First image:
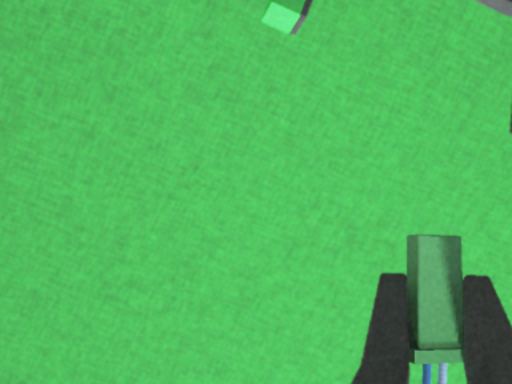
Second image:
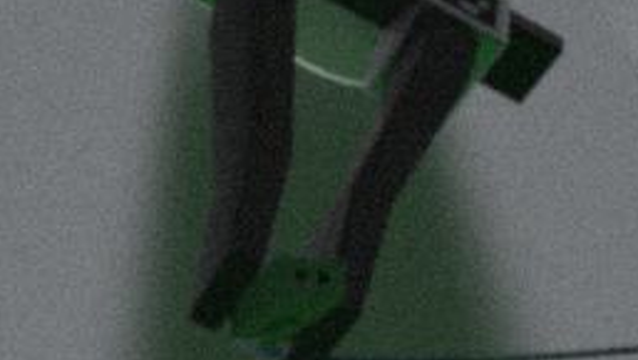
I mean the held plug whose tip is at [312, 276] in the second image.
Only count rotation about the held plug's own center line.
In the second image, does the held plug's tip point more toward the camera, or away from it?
Toward

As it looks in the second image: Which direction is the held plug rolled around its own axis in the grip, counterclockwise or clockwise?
Counterclockwise

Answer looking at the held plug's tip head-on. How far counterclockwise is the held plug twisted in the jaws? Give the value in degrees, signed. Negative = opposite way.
23

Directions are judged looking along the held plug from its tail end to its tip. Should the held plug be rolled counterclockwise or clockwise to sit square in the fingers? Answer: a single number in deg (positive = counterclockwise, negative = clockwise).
23
